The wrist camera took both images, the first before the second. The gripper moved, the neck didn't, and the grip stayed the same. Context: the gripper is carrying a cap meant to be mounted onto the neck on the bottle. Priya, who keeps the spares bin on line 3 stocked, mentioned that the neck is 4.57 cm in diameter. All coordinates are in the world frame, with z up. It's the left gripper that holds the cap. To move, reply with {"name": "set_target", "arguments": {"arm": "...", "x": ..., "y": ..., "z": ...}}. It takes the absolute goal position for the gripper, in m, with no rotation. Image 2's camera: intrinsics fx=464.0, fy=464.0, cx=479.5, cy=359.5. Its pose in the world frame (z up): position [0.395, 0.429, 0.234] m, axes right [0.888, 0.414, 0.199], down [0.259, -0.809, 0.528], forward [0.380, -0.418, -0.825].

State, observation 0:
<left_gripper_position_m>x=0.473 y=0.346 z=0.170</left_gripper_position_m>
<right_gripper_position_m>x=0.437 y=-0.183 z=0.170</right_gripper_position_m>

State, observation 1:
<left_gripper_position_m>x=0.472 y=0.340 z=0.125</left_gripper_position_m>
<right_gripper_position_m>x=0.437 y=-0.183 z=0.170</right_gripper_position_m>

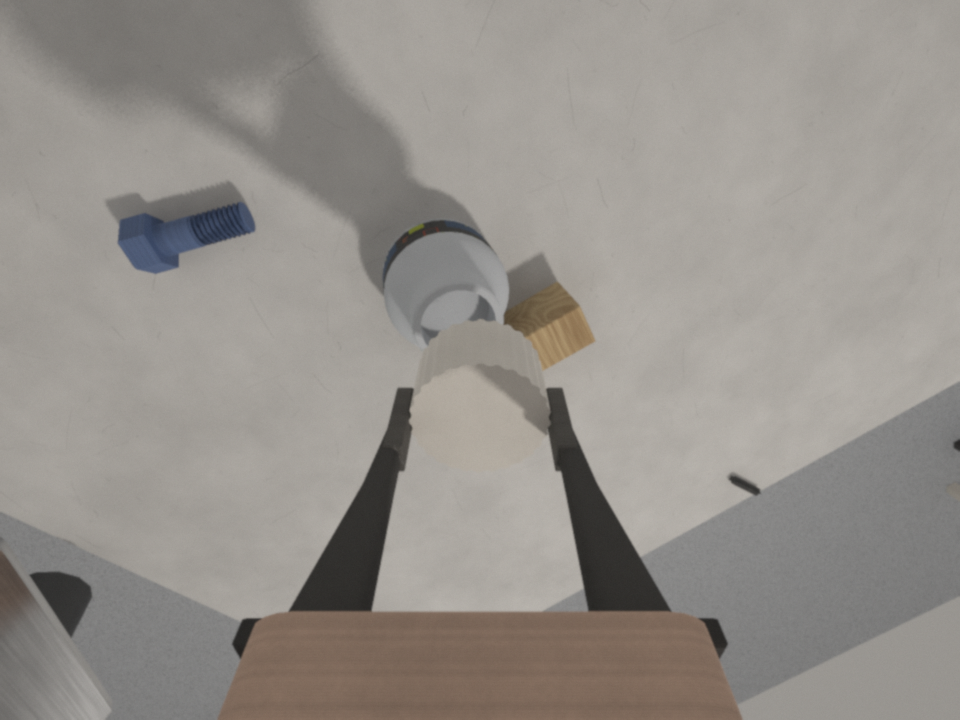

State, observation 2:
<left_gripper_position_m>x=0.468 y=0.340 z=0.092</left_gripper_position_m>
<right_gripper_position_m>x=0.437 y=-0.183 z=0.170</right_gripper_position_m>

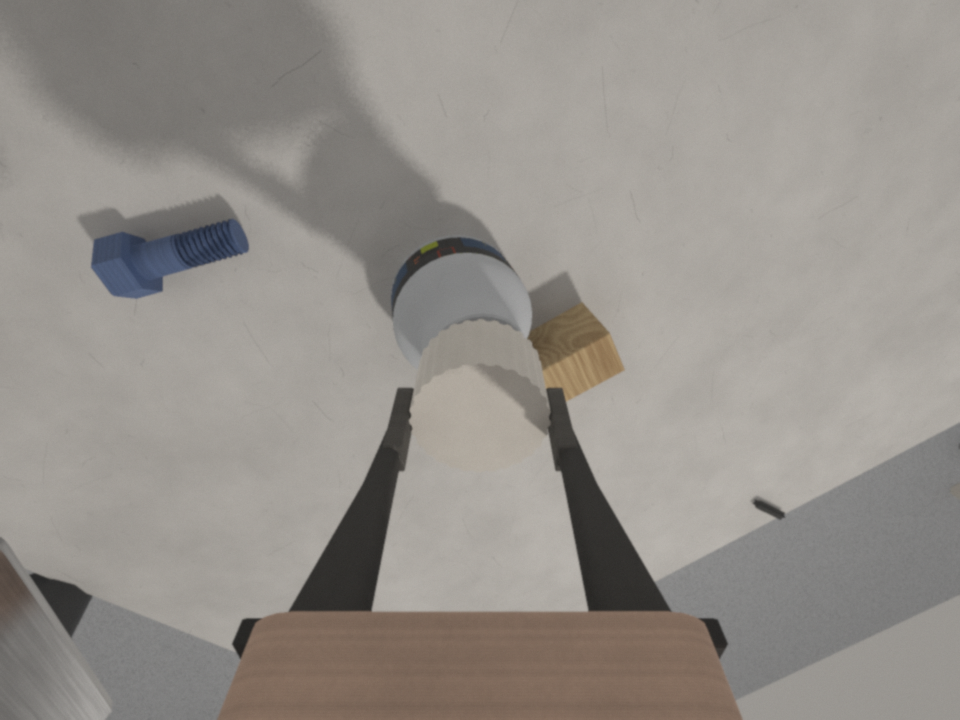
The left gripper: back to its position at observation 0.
{"name": "set_target", "arguments": {"arm": "left", "x": 0.473, "y": 0.346, "z": 0.170}}
